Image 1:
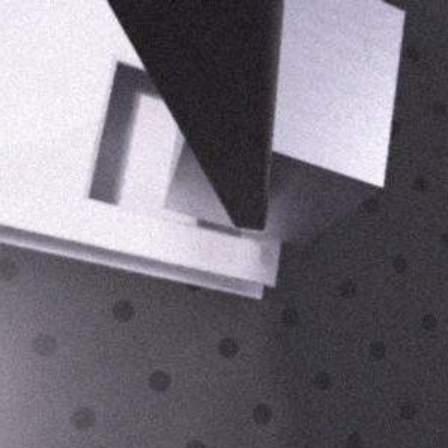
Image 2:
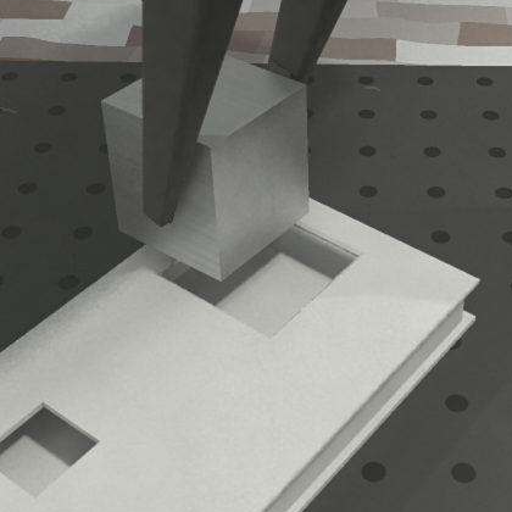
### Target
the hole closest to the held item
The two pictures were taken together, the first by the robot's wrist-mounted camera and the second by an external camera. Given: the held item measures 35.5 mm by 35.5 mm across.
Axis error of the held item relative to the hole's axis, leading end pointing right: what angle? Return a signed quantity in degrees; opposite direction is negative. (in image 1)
-3

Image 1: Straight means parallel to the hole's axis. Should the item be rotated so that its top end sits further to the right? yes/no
no

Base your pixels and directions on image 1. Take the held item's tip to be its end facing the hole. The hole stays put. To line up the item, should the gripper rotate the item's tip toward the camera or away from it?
Rotate the tip 2° toward the camera.
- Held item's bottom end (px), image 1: [246, 160]
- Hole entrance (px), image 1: [180, 148]
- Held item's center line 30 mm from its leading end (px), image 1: [288, 92]
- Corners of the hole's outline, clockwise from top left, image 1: [117, 57], [261, 105], [241, 236], [87, 197]
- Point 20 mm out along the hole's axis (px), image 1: [190, 99]
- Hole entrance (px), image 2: [259, 262]
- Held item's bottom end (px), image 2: [215, 221]
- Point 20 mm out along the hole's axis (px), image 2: [257, 203]
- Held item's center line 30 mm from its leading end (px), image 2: [207, 124]
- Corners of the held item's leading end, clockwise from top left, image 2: [118, 230], [209, 168], [309, 212], [221, 281]
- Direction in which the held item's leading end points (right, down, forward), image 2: [0.00, 0.84, 0.54]
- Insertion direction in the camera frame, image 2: [-0.01, 0.81, 0.59]
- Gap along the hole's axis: 5.2 mm
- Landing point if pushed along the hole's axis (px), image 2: [216, 236]
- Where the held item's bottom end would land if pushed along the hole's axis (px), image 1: [242, 170]

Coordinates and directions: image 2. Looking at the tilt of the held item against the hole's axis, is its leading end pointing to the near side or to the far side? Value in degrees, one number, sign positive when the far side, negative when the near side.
-4

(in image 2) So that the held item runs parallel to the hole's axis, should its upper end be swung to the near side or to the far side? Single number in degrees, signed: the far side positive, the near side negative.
-4

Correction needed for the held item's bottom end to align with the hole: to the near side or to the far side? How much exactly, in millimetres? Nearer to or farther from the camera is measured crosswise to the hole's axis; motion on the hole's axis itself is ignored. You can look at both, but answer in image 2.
Near side, 11.8 mm

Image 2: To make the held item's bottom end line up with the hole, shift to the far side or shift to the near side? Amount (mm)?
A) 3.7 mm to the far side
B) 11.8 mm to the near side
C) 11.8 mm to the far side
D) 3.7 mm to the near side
B
